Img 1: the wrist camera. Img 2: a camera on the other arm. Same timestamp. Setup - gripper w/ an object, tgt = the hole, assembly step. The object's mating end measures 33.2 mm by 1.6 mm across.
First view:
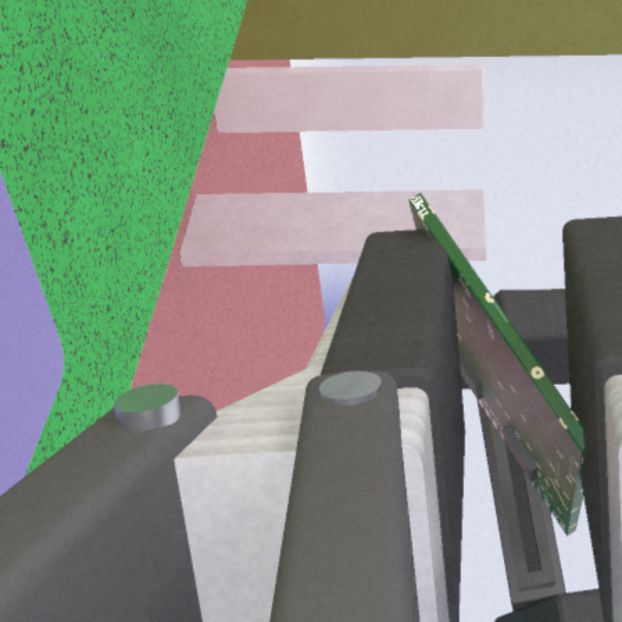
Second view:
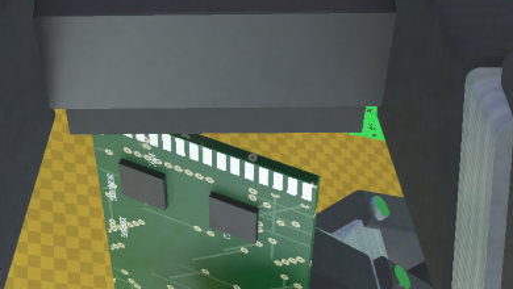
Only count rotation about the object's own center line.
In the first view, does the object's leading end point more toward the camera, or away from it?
Away
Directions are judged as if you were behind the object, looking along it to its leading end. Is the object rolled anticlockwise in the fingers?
Yes
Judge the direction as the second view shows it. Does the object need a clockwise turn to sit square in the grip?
No
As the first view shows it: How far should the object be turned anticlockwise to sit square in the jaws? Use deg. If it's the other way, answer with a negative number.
-30
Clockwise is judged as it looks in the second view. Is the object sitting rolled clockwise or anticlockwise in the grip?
Clockwise
